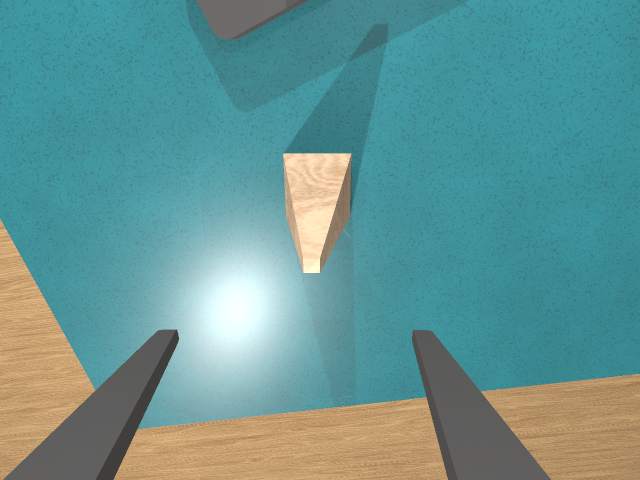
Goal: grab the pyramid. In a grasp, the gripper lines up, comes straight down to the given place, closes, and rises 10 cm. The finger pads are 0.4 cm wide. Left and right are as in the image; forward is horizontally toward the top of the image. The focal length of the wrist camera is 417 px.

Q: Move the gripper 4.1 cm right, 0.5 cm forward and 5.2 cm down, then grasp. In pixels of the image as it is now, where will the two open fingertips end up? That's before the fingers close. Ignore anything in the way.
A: (323, 240) and (495, 240)

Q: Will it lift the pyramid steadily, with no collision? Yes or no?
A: No
